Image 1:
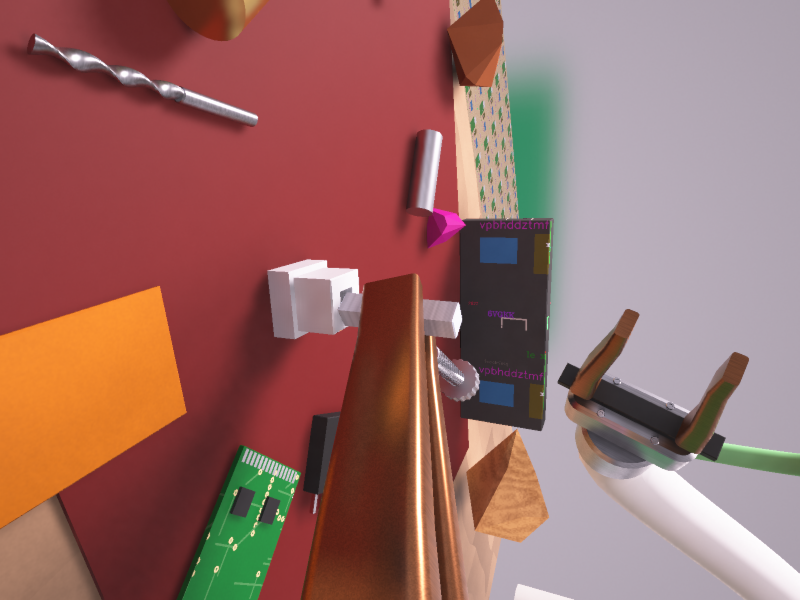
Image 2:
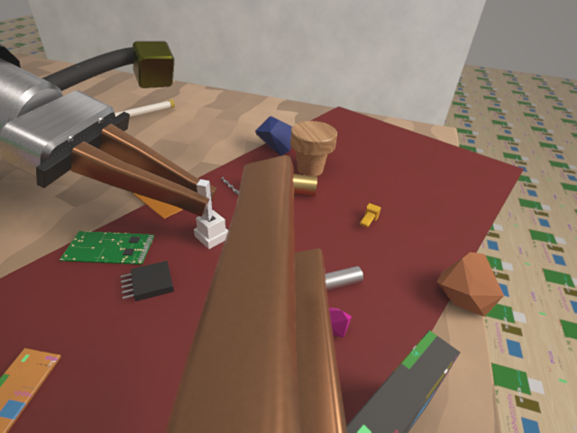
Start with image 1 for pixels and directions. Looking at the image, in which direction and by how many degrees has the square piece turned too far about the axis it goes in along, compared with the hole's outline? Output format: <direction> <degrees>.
counterclockwise 33
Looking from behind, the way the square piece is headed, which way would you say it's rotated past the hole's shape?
Counterclockwise.
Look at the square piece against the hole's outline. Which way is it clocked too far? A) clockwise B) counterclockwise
B
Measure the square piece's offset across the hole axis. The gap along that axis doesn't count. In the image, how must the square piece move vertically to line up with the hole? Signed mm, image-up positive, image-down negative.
+2.5 mm
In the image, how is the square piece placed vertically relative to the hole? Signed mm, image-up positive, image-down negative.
-2.5 mm
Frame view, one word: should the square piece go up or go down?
up
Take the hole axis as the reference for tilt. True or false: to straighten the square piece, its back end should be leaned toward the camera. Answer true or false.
true
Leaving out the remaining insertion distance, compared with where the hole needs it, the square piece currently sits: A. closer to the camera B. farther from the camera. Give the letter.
A
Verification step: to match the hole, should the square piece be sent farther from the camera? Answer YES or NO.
YES
